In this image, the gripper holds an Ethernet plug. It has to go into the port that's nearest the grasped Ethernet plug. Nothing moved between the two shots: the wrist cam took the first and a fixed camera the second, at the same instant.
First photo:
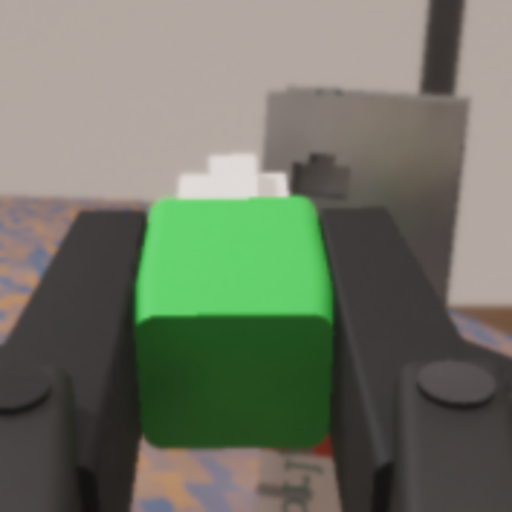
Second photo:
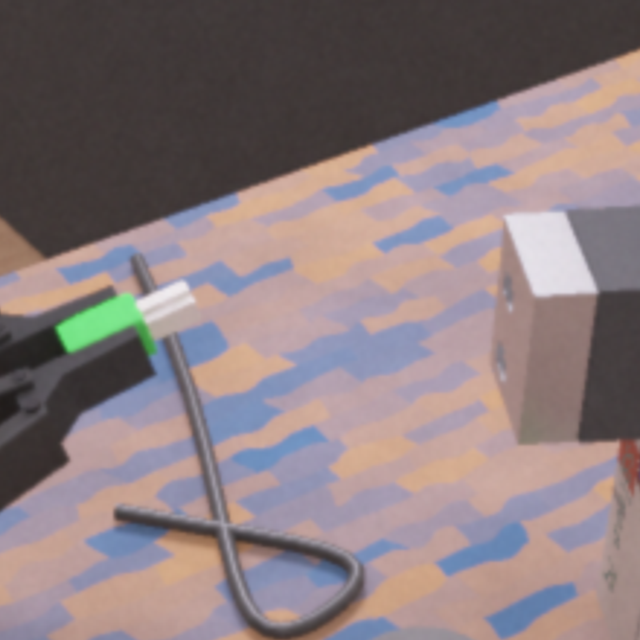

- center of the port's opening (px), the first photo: [320, 181]
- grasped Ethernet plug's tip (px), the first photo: [233, 200]
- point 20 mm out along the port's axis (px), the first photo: [308, 187]
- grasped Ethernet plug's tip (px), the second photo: [192, 300]
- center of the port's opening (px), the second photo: [508, 291]
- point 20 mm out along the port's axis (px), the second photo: [439, 295]
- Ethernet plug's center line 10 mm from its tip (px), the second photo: [160, 314]
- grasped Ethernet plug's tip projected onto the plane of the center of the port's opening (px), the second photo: [508, 281]
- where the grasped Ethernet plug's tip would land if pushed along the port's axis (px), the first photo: [319, 166]

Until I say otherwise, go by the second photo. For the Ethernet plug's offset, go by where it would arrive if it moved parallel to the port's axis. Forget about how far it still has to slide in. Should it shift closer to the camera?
No

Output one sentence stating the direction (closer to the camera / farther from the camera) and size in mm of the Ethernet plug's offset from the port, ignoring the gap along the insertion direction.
The Ethernet plug is 1.4 mm closer to the camera.

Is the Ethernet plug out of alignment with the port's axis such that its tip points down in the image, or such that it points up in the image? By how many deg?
21.0° up

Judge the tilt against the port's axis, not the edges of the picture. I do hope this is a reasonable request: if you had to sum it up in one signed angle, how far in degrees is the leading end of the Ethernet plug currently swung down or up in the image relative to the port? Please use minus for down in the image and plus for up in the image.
+21.0°

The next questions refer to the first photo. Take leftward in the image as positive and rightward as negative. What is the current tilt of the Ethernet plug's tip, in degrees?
11.0°

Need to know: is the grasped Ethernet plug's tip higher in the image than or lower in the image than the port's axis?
higher

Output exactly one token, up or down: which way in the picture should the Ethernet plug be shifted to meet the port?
down
